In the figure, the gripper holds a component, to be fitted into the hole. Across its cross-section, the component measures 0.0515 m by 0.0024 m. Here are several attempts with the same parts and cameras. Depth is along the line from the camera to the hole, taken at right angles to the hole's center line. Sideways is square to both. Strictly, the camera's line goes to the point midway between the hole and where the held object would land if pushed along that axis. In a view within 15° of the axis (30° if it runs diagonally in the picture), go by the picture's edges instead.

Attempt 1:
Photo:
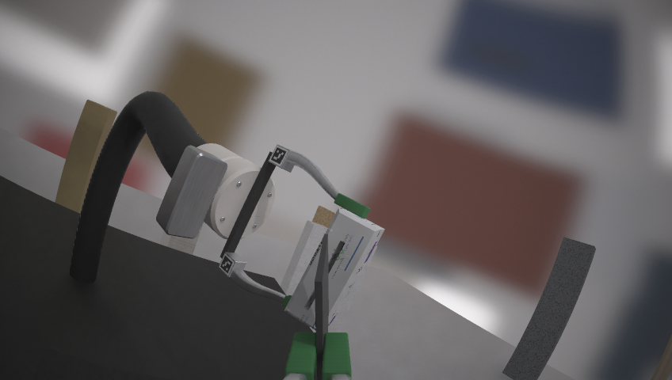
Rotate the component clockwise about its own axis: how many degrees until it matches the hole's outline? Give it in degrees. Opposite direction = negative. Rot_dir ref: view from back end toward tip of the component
28
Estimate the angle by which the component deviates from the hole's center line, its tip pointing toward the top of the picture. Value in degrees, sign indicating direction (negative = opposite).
14
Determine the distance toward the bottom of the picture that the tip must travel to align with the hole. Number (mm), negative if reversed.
0.3
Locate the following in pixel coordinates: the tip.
(326, 274)
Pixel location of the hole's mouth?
(323, 276)
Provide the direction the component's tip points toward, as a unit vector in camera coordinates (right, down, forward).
[-0.01, -0.02, 1.00]
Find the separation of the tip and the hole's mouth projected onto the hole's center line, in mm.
8.7

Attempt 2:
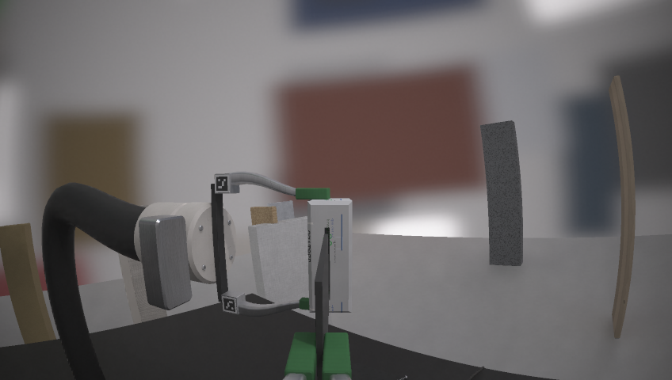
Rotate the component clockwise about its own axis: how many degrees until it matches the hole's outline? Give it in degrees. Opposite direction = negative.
0
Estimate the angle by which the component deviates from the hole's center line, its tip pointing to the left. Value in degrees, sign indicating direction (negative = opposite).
0
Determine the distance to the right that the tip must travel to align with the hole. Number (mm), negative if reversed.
0.0
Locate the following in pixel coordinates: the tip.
(326, 274)
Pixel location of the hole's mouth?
(327, 265)
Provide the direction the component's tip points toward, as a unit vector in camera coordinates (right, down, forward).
[-0.01, -0.02, 1.00]
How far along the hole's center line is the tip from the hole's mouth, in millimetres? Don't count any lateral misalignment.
Hard to tell from this far: roughly 16 to 38 mm. A closer look would help.

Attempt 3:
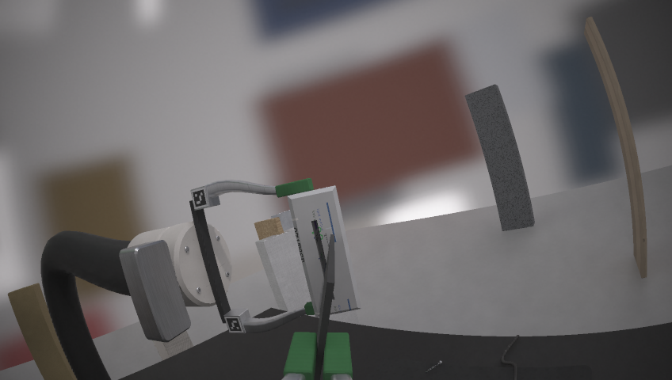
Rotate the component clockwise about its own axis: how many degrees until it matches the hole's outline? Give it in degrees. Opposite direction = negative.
-20
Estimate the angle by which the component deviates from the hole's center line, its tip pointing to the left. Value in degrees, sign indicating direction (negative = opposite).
0
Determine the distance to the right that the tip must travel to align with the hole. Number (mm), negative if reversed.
-3.1
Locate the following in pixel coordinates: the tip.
(326, 274)
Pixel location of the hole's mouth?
(323, 261)
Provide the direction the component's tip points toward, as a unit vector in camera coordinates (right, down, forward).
[-0.01, -0.02, 1.00]
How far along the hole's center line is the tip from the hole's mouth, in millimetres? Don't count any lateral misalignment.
Hard to tell when looking along the axis: roughly 0 to 16 mm. A side view would help.

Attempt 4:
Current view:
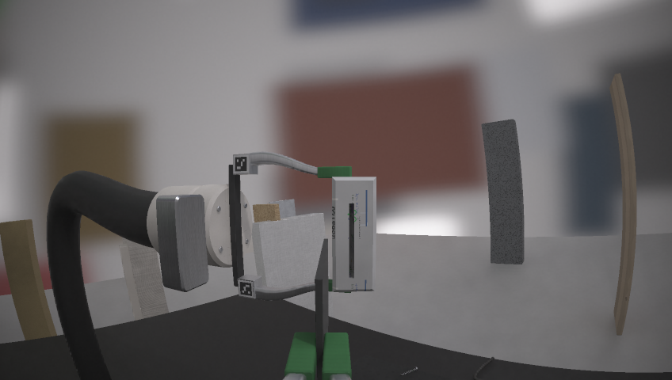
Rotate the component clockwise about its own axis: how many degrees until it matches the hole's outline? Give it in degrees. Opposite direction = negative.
0
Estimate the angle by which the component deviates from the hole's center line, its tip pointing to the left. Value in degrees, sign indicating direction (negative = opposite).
0
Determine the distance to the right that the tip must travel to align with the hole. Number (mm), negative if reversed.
16.8
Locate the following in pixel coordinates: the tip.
(326, 279)
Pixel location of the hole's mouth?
(351, 241)
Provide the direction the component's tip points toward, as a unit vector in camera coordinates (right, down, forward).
[-0.01, 0.02, 1.00]
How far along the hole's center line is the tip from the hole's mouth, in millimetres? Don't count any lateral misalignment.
Hard to tell when looking along the axis: roughly 17 to 39 mm. A side view would help.

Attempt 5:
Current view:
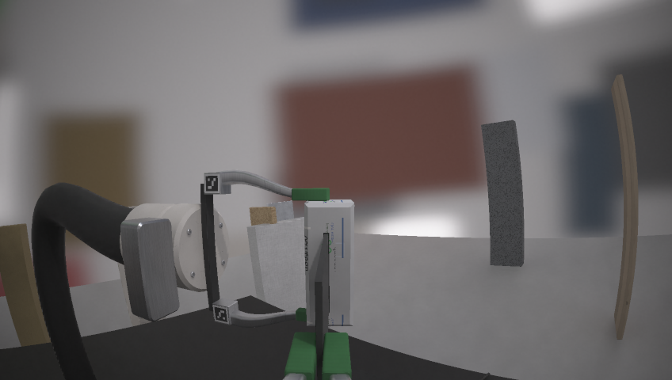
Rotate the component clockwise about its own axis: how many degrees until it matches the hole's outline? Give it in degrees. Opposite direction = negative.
0
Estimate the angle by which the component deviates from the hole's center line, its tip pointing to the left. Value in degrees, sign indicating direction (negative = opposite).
0
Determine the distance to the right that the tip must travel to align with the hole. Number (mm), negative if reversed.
0.0
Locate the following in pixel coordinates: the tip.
(326, 274)
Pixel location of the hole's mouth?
(326, 274)
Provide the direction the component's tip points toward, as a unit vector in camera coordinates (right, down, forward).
[-0.01, -0.02, 1.00]
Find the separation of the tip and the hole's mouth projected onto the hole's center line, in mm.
0.1
